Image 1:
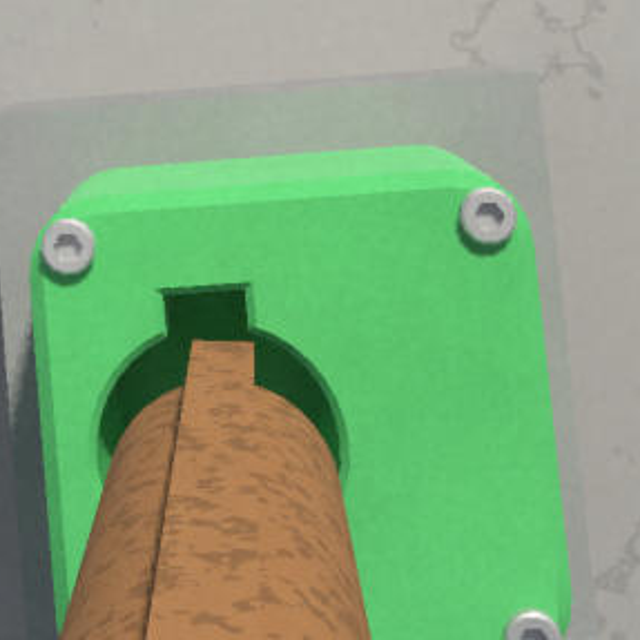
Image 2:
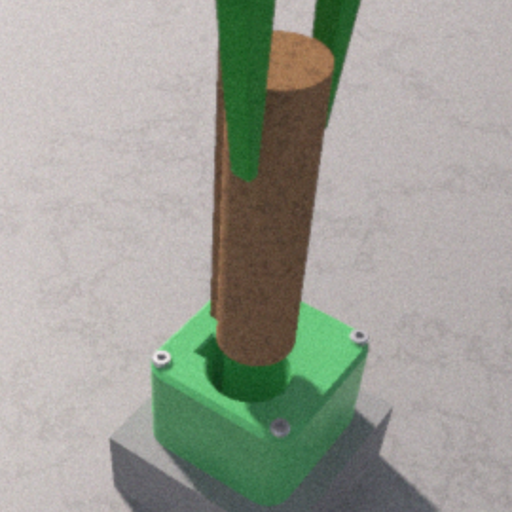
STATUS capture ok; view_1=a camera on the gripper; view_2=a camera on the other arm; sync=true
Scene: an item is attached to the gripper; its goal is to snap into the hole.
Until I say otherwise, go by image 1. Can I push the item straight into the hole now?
No. Turn the item 5.2 degrees counterclockwise, as seen from its back end. Then slide it straight in.
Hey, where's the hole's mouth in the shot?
(217, 453)
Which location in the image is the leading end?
(223, 500)
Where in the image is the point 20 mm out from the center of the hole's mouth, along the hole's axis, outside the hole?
(217, 499)
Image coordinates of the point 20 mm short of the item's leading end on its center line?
(220, 555)
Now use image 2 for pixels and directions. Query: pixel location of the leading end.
(256, 336)
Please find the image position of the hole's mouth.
(249, 367)
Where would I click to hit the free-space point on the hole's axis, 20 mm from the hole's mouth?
(253, 327)
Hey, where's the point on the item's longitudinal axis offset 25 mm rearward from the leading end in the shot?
(260, 280)
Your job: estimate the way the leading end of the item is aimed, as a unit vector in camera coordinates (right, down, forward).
[-0.02, 0.60, 0.80]
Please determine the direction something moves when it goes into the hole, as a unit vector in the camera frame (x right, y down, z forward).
[-0.02, 0.61, 0.79]
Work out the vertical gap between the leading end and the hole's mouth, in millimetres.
16.2
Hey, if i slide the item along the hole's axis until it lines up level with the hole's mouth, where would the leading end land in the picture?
(252, 368)
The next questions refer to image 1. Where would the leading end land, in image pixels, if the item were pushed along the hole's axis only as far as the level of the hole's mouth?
(223, 463)
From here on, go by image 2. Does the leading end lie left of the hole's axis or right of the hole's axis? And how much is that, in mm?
1.3 mm right
